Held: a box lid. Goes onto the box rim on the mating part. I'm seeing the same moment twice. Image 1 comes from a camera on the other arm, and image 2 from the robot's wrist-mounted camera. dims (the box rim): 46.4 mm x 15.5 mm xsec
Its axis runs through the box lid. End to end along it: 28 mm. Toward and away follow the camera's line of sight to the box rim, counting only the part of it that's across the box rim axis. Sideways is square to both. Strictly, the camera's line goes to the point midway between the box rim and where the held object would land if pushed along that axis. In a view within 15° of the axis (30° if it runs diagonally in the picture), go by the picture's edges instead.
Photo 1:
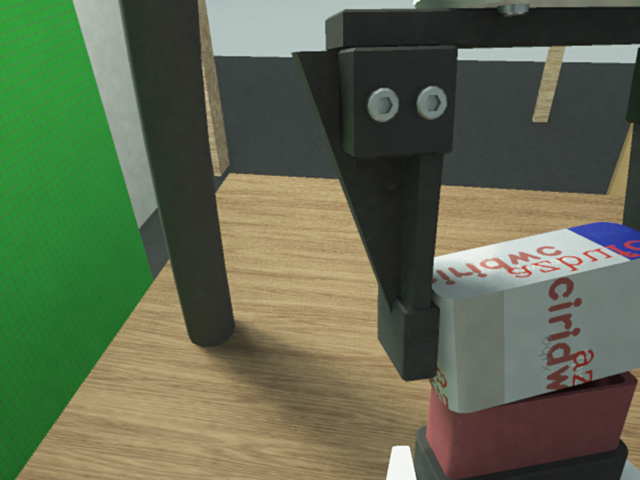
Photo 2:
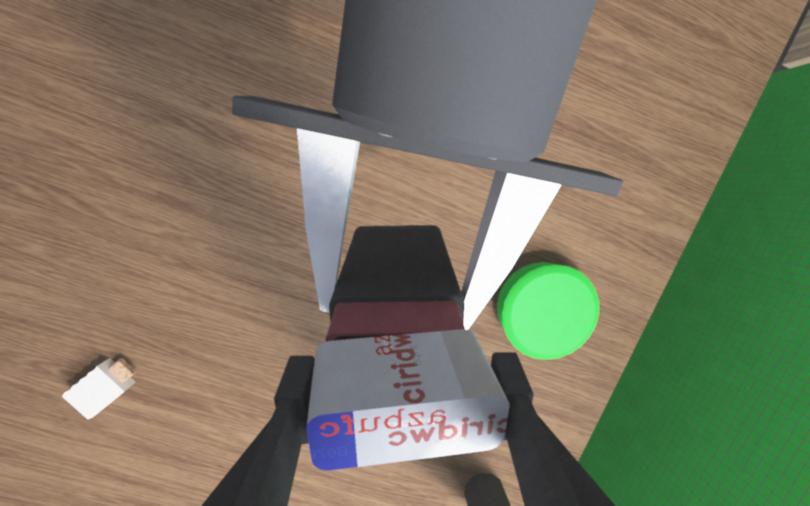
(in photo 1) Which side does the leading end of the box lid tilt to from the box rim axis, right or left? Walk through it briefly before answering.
Leading end at (534, 363)
20 mm back along its center line: (536, 288)
If it were straight, that would be at (549, 289)
The difference has a component of 13.4 px left
At about 5.0 px/mm, that's 13.4 / 5.0 = 2.7 mm
Its tail end leans asin(2.7 / 20) = 8° that way, so its leading end points right
Final answer: right

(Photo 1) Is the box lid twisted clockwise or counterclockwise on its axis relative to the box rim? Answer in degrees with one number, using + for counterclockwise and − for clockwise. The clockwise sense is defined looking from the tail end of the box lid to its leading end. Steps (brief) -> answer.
Across its leading end, its midline runs from (433, 389) to (630, 338)
Matched to the box rim, that would run from (433, 389) to (630, 338)
So it's rolled about 0°
Final answer: 0

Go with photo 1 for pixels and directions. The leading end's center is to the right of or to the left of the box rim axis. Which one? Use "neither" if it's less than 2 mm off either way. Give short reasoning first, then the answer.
Leading end at (534, 363), box rim at (533, 375)
Gap along the axis ≈ 3.6 mm
Pushed straight on, it lands at (532, 375)
Its miss has a component of 1.2 px left
Scale that way ≈ 4.64 px/mm
Offset = 1.2 / 4.64 = 0.3 mm
Final answer: neither
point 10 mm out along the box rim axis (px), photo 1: (540, 340)
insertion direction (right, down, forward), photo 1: [0.01, 0.91, 0.41]
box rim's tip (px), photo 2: (397, 352)
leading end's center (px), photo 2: (398, 359)
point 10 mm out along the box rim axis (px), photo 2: (396, 372)
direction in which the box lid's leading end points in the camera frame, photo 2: [-0.13, -0.41, 0.90]
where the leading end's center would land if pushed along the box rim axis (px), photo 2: (398, 352)
